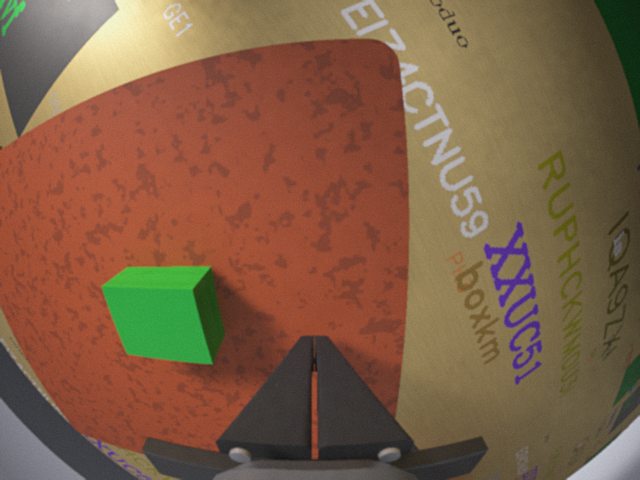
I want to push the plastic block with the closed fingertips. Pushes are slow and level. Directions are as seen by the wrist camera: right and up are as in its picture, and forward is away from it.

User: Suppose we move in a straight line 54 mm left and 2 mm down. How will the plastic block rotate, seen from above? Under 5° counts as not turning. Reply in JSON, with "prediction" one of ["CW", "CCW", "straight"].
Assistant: {"prediction": "CW"}

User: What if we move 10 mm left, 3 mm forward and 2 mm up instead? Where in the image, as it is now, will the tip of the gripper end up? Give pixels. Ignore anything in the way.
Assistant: [292, 332]
